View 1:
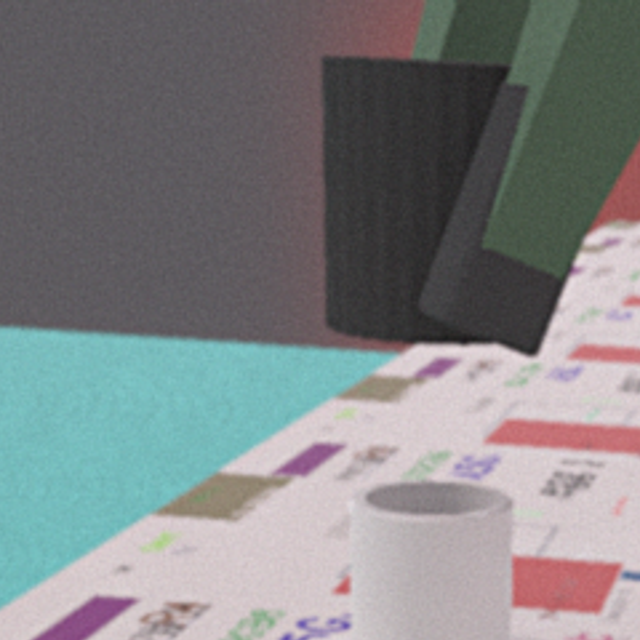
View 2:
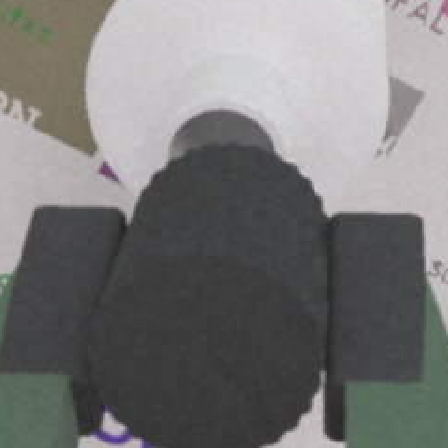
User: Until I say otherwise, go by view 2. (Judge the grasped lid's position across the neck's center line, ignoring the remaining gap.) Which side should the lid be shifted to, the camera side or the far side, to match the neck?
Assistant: The camera side, 1 mm.
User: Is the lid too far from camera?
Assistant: Yes
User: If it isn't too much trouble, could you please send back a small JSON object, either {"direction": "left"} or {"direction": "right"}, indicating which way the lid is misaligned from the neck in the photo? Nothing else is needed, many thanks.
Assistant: {"direction": "right"}
